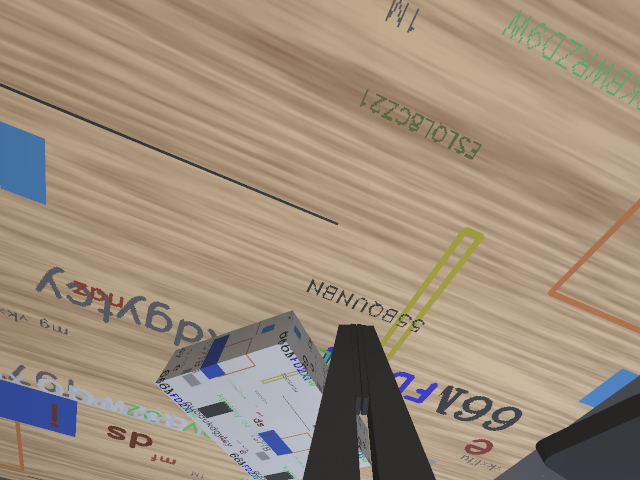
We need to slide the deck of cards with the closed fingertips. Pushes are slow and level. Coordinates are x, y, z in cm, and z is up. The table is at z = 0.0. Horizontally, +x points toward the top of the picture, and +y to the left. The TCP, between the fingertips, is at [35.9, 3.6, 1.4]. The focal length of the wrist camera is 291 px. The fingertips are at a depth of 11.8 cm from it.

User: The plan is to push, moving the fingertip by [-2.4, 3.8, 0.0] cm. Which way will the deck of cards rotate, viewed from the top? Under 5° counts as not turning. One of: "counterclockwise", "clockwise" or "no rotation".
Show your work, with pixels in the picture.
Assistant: The push goes from [355, 331] to [267, 368].
In the picture, it goes mostly left.
The center of mass is at [274, 408]. Projected to the push's height, it's at [272, 418].
The push's line passes above the center of mass.
Pushing left, above the center of mass, turns it counterclockwise.
Answer: counterclockwise
